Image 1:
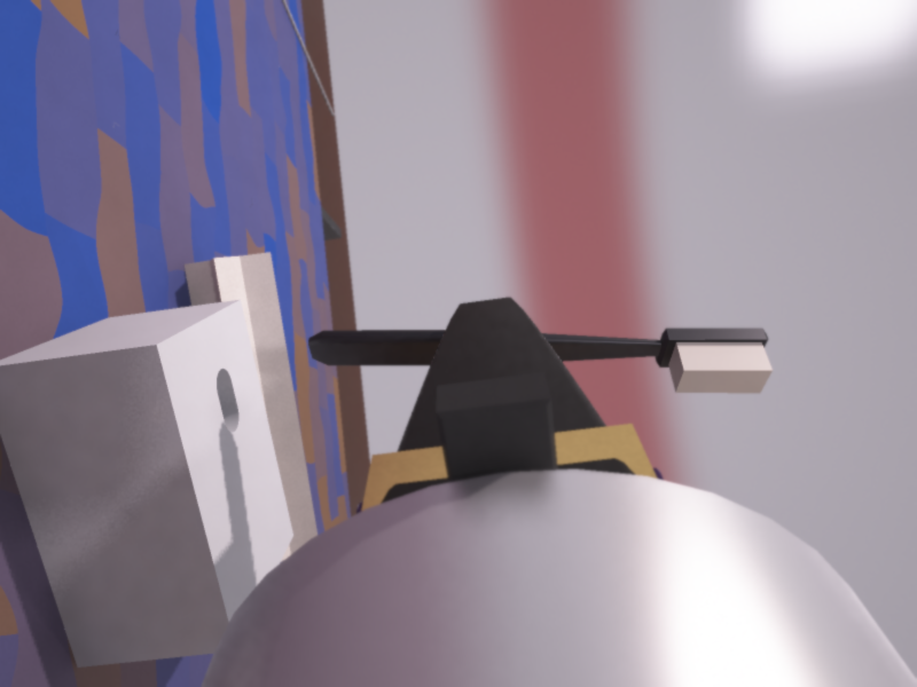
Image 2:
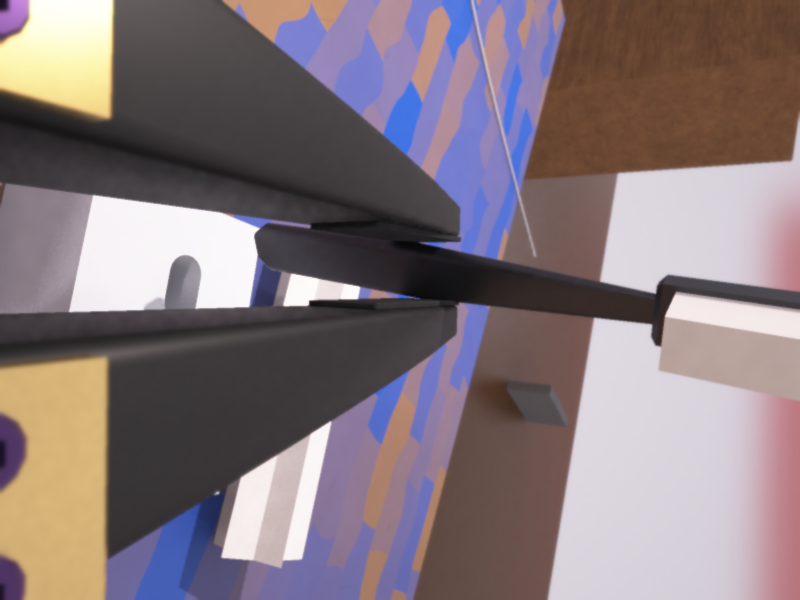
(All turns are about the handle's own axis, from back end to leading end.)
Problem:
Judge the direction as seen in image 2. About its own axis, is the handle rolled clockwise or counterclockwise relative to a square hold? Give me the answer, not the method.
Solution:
Counterclockwise
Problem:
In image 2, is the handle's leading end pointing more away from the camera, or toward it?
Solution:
Away
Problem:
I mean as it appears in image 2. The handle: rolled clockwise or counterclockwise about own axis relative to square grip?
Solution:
Counterclockwise
